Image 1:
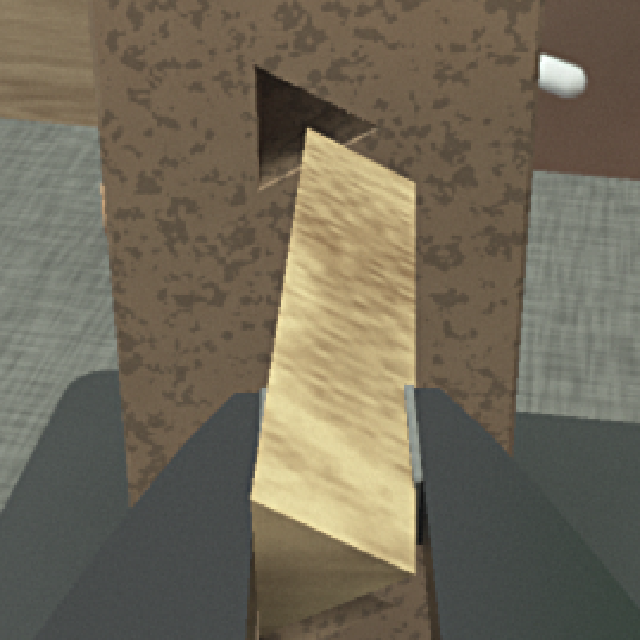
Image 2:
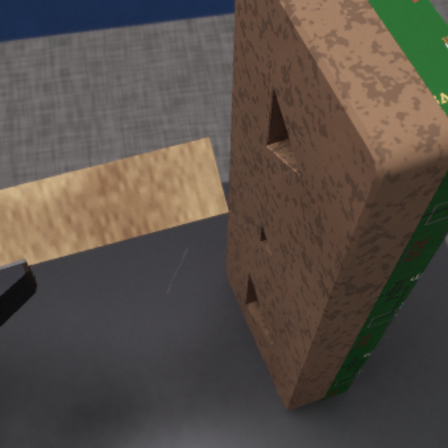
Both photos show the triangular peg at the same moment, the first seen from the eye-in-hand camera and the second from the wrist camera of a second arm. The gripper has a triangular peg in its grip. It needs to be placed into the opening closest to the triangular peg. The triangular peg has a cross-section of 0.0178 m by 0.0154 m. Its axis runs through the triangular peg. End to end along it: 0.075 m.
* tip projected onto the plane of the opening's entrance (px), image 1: [341, 119]
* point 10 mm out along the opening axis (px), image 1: [296, 159]
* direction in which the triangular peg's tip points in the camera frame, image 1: [0.06, -0.43, 0.90]
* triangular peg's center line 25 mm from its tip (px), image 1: [335, 279]
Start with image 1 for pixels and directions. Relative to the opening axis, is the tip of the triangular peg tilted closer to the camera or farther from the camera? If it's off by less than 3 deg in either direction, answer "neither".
neither
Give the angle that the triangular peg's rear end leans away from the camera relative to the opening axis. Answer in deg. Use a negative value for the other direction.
0
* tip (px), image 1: [344, 182]
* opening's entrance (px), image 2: [279, 136]
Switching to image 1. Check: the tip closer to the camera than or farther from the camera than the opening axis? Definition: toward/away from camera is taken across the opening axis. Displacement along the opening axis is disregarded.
closer
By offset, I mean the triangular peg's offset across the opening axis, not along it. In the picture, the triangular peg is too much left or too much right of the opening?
Too much right
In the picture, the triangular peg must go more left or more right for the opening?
More left
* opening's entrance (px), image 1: [297, 128]
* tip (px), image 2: [215, 177]
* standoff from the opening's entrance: 20 mm
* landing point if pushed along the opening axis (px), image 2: [291, 153]
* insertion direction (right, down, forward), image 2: [0.94, -0.33, 0.13]
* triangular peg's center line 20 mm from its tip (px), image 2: [135, 198]
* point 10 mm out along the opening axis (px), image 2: [242, 148]
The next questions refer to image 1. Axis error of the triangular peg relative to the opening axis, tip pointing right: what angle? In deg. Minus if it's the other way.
4
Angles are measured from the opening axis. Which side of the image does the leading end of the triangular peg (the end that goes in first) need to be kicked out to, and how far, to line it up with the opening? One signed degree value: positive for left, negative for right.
4°
